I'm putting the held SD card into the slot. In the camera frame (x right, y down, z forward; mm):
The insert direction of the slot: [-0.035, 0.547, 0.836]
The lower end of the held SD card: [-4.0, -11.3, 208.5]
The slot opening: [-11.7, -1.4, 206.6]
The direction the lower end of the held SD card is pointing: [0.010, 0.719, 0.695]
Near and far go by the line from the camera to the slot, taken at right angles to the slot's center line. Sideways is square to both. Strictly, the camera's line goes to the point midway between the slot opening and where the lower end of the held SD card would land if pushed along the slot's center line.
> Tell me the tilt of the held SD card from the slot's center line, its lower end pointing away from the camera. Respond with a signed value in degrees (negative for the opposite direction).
-13
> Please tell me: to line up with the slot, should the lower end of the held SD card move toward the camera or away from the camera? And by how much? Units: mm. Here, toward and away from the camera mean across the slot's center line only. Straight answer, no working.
toward, 9 mm
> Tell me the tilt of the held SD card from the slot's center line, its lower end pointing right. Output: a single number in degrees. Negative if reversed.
2
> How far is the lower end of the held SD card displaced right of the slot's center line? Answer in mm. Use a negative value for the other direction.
8
